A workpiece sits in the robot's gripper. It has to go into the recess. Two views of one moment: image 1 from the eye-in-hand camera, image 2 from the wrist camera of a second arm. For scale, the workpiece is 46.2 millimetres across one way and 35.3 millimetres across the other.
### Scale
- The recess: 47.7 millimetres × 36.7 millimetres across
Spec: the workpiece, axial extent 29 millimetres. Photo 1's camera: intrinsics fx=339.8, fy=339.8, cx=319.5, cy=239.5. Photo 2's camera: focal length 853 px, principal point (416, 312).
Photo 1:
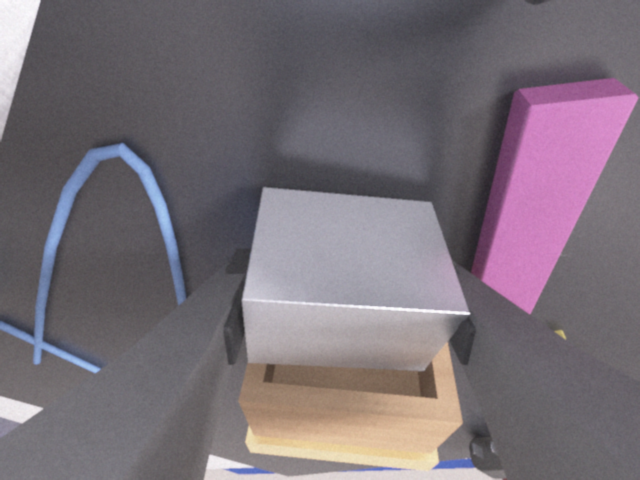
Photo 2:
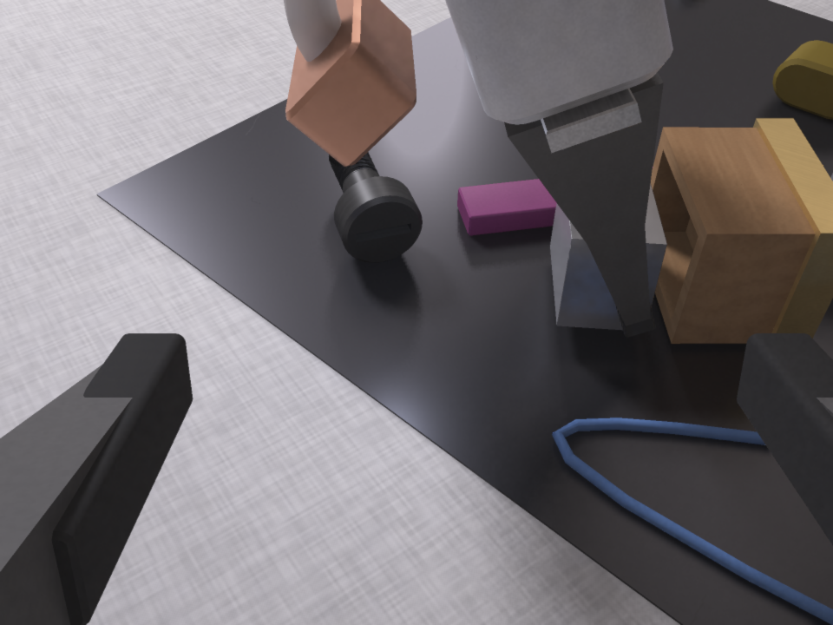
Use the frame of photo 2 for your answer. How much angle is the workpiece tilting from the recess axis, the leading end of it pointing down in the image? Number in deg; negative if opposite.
+4
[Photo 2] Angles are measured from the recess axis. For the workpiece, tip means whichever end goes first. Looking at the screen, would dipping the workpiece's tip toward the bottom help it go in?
No
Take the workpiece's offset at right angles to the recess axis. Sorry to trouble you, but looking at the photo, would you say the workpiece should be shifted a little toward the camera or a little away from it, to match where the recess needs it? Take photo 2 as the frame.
away
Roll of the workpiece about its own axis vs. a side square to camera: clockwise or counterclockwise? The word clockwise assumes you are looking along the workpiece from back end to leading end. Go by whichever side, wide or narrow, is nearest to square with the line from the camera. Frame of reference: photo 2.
Clockwise
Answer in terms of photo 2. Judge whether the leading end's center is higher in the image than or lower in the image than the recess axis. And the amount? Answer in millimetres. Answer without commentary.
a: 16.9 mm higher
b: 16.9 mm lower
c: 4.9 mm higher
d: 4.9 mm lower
d
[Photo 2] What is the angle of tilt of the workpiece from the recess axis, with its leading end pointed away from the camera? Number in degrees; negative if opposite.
-4
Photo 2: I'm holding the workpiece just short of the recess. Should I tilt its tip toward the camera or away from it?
Away from the camera.
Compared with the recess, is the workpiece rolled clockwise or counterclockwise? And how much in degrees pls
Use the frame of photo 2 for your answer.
5° counterclockwise
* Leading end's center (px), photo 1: (335, 308)
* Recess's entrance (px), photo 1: (350, 329)
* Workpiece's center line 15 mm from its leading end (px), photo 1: (343, 278)
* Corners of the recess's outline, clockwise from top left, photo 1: (284, 276), (421, 288), (437, 399), (262, 382)
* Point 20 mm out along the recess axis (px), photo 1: (357, 292)
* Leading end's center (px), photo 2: (645, 248)
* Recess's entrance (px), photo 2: (667, 233)
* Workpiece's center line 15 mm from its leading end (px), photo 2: (601, 245)
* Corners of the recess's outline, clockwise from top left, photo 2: (663, 149), (698, 236), (671, 320), (641, 231)
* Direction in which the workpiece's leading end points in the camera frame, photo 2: [1.00, 0.07, -0.04]
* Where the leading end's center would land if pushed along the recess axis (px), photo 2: (669, 248)
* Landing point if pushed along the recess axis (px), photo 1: (334, 322)
